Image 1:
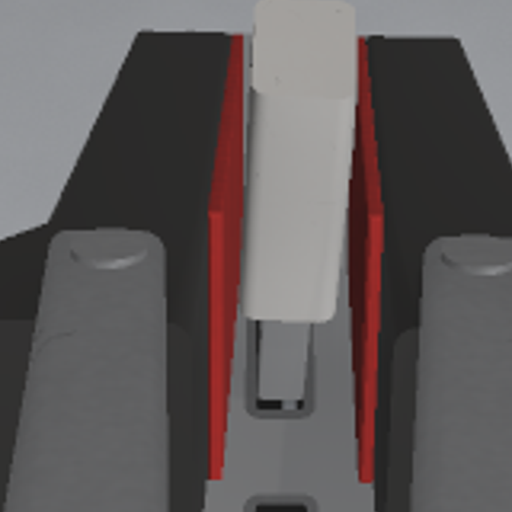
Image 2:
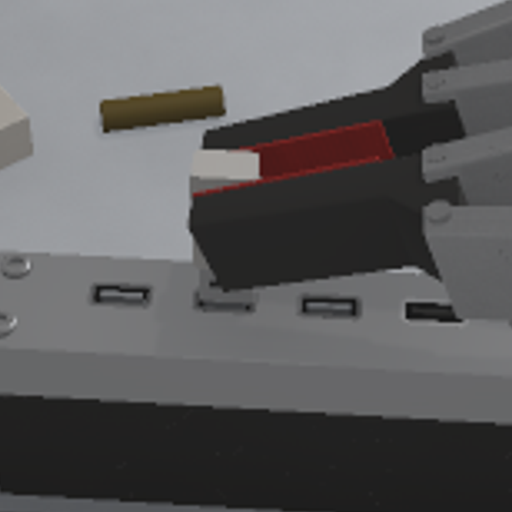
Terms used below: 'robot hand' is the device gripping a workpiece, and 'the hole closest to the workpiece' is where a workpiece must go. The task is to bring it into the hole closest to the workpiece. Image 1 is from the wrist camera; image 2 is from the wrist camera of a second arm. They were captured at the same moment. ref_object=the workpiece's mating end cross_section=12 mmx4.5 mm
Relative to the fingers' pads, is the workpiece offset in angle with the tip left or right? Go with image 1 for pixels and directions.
Left

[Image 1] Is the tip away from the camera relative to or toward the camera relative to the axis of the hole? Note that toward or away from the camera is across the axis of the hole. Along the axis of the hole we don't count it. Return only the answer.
Toward

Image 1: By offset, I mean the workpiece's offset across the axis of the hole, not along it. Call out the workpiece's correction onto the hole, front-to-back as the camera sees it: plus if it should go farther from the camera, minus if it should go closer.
+0.7 mm

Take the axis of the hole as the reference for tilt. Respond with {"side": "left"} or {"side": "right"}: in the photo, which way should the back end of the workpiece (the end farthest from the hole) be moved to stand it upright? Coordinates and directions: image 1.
{"side": "left"}

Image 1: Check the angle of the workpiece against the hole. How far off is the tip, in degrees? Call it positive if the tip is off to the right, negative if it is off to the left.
-3°

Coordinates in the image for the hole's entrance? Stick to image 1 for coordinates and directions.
(280, 362)

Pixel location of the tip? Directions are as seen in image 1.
(280, 355)

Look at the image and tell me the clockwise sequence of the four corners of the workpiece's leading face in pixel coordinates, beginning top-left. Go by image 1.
(260, 310), (303, 312), (302, 402), (256, 400)

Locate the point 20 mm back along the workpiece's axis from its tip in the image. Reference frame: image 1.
(292, 209)

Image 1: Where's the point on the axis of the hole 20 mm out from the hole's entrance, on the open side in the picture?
(281, 220)

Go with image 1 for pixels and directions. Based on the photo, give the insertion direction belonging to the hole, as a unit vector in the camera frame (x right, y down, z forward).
[-0.03, 0.73, 0.68]

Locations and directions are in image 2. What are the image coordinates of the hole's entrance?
(224, 300)

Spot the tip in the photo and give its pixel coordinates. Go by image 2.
(227, 295)

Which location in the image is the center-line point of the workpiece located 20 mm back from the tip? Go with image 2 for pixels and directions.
(226, 230)

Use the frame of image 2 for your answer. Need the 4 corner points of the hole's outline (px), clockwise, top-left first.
(198, 291), (252, 294), (251, 310), (196, 307)

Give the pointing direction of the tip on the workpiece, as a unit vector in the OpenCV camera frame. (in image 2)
[0.00, 0.79, 0.61]

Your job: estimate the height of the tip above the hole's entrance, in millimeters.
1.8 mm

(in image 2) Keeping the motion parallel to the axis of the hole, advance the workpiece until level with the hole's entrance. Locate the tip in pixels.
(227, 300)

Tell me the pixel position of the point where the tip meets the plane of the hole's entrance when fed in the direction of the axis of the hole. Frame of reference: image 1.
(280, 367)

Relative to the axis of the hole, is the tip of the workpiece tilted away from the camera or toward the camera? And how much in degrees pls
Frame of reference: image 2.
Toward, 3°

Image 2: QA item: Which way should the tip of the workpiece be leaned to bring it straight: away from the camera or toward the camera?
The tip should be leaned 3° away from the camera.
